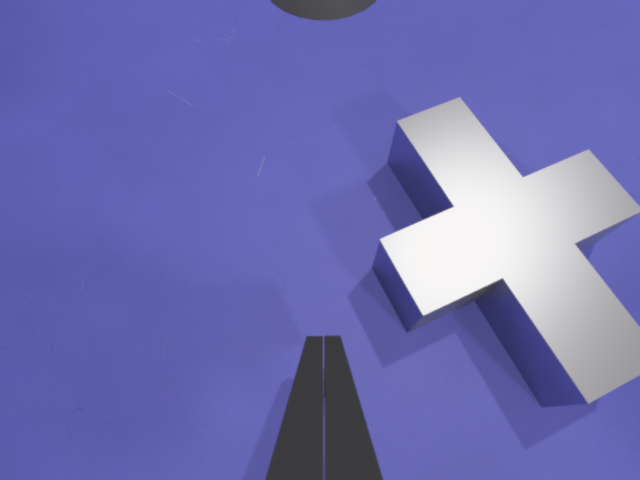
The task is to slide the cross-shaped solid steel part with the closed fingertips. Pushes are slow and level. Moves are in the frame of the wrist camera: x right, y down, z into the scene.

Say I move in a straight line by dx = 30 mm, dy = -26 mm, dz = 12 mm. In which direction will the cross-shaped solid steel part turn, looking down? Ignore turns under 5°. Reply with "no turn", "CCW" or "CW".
CW

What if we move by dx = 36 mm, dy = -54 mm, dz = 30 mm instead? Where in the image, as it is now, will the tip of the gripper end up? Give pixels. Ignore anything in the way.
(442, 148)
